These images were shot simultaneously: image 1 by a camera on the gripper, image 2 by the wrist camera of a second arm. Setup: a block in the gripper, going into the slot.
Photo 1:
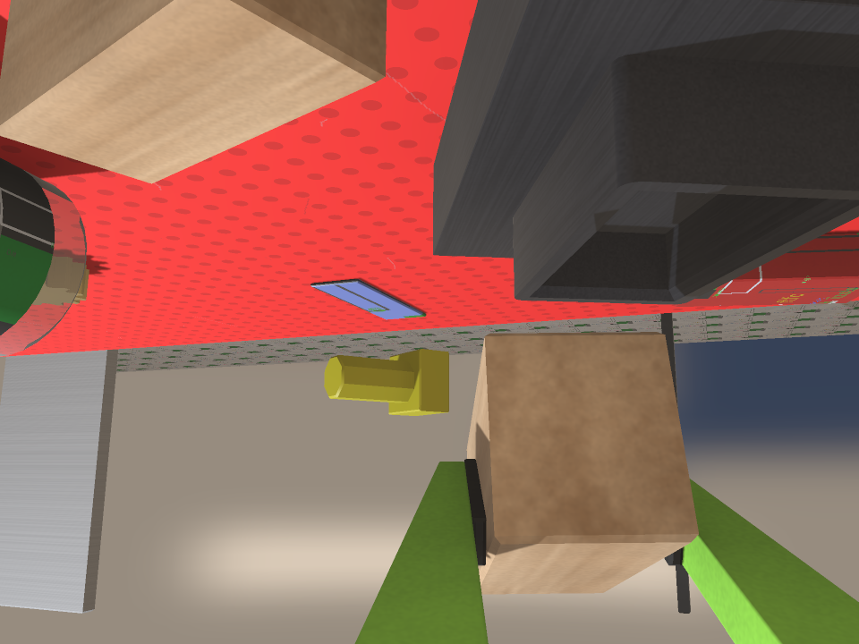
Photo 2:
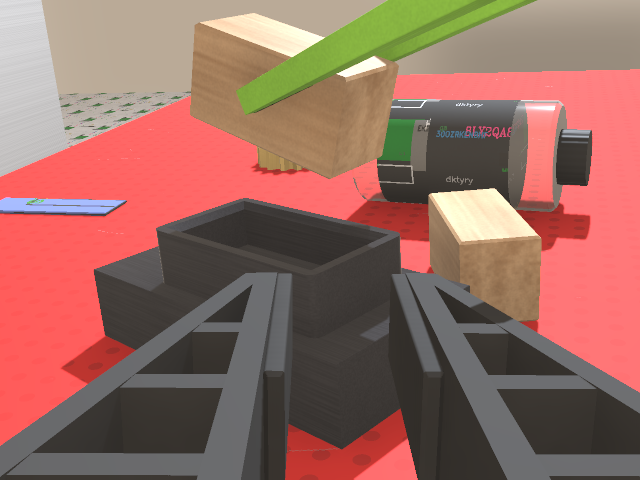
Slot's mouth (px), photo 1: (661, 259)
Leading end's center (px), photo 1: (546, 398)
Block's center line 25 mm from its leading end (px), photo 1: (560, 548)
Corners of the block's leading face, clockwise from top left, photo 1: (489, 333), (656, 331), (586, 442), (470, 443)
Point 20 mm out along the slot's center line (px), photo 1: (668, 379)
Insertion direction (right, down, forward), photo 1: [0.01, -0.98, 0.20]
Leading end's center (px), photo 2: (284, 137)
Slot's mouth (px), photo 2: (273, 230)
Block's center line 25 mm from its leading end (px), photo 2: (293, 55)
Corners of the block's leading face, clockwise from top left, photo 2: (193, 117), (245, 102), (377, 158), (329, 179)
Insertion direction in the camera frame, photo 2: [0.07, 0.94, 0.35]
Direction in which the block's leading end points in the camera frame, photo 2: [-0.13, 0.86, 0.50]
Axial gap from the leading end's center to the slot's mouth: 22.3 mm
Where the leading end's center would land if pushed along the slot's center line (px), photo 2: (289, 208)
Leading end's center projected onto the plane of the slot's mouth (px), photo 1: (543, 272)
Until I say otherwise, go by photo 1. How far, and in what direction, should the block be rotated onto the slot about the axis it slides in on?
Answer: 6 degrees clockwise
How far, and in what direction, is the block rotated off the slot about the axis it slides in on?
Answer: 6 degrees counterclockwise
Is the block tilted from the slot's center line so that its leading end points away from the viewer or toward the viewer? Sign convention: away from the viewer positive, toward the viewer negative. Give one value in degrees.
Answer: +15
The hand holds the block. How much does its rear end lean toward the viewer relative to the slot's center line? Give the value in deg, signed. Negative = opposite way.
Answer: +15
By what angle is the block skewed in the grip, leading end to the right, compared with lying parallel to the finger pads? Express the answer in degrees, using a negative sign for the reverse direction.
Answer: -1
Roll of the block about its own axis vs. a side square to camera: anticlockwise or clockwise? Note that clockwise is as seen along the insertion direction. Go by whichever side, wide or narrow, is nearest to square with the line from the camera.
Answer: Clockwise
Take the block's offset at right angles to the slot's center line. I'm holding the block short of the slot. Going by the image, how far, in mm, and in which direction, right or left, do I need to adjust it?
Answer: 19.8 mm, right
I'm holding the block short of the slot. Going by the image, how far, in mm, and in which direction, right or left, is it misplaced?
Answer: 19.8 mm, left
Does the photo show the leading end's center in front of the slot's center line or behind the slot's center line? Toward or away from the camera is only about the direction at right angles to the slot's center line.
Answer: Behind
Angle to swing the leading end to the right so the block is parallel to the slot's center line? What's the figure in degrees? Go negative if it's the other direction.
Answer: +4
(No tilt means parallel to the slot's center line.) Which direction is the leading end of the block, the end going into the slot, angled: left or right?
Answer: left
